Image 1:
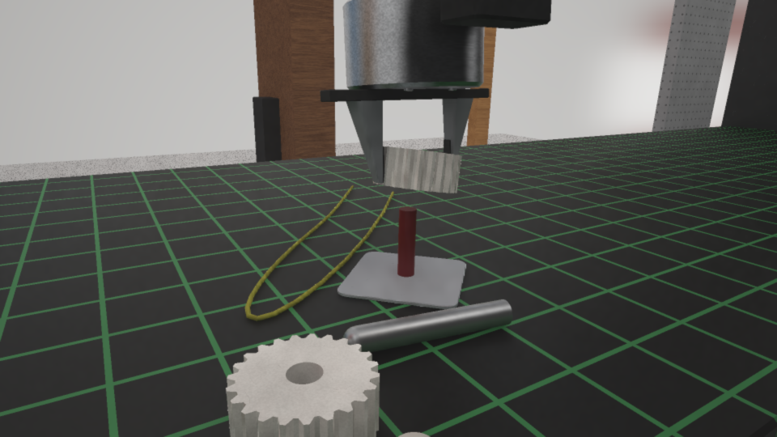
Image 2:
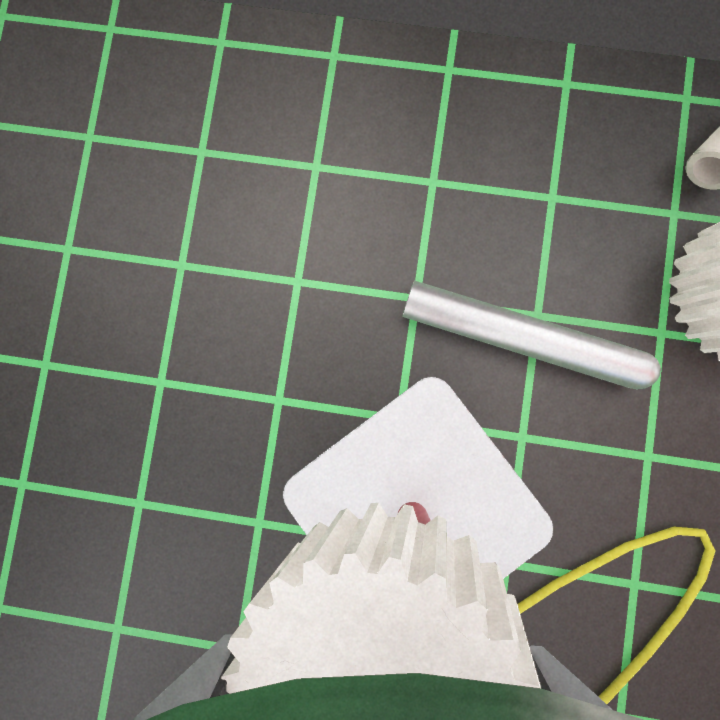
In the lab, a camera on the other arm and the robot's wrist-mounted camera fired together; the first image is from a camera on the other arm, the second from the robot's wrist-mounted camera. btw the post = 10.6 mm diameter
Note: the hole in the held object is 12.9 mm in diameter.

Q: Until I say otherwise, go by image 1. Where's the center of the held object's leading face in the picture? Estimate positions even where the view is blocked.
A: x=414, y=187
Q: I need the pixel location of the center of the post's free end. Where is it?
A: x=407, y=208
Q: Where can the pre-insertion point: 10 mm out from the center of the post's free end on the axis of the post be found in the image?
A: x=408, y=192
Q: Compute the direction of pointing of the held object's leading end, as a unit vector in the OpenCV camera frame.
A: [-0.12, 0.99, 0.12]
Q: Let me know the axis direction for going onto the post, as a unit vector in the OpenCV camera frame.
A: [-0.02, 0.96, 0.29]
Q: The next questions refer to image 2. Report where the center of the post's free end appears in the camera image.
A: x=430, y=576
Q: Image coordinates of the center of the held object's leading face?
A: x=391, y=626
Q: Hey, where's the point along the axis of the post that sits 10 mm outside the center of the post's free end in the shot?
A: x=438, y=598
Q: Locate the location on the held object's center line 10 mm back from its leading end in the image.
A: x=384, y=662
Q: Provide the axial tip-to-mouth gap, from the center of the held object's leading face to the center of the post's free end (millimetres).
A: 10.6 mm
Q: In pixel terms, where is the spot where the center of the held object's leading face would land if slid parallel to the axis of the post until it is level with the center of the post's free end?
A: x=389, y=599
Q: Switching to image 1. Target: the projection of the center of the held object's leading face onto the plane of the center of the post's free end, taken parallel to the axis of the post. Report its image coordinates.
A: x=413, y=204
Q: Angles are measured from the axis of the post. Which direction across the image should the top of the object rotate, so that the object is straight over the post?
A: Left
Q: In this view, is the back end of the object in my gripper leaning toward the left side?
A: No
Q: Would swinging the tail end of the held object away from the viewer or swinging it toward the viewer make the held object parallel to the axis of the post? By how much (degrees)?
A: toward, 10.2°
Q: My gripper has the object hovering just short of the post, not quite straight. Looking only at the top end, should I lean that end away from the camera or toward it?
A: Toward the camera.
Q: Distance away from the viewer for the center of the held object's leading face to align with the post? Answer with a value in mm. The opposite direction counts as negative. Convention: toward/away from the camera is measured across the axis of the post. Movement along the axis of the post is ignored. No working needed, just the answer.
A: -10.5
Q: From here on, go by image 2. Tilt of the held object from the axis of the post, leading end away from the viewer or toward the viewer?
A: toward
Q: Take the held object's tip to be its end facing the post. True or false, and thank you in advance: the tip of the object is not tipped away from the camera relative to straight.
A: True
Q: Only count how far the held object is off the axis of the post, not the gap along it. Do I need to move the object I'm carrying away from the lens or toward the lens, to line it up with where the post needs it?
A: I need to move it toward the lens.
